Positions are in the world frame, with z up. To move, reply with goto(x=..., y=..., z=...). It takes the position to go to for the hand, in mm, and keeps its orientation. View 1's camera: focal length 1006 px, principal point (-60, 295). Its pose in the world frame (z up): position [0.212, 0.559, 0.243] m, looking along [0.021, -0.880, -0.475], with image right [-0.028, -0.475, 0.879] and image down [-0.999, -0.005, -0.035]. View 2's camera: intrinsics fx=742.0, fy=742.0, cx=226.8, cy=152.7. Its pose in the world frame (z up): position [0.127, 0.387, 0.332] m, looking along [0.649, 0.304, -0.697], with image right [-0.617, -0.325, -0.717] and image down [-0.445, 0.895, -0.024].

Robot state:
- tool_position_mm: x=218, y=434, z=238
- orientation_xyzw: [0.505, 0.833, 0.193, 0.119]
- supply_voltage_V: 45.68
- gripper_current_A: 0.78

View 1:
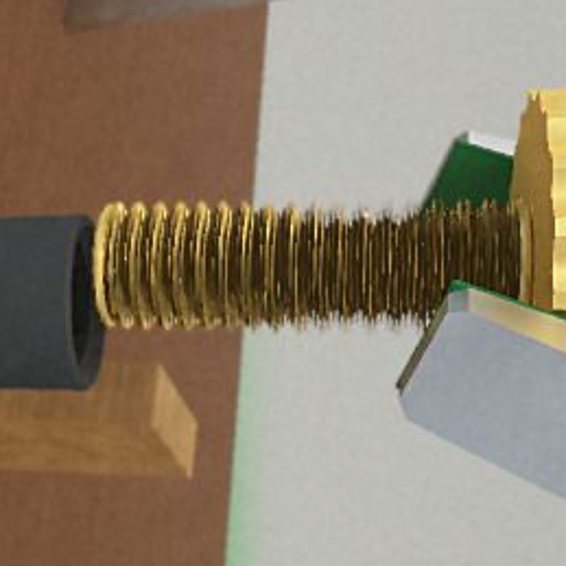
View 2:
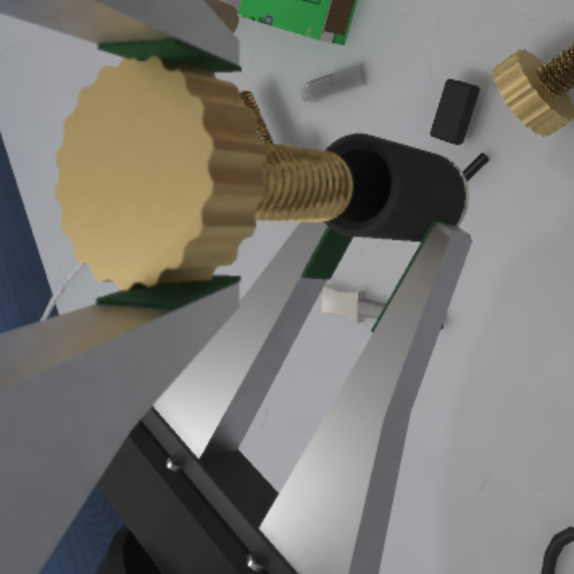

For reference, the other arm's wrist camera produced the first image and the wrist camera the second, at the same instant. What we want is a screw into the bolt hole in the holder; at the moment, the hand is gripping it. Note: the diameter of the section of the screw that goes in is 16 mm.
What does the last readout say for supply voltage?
45.68 V
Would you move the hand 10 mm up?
goto(x=218, y=434, z=248)
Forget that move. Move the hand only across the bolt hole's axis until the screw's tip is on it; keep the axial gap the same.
goto(x=213, y=431, z=237)
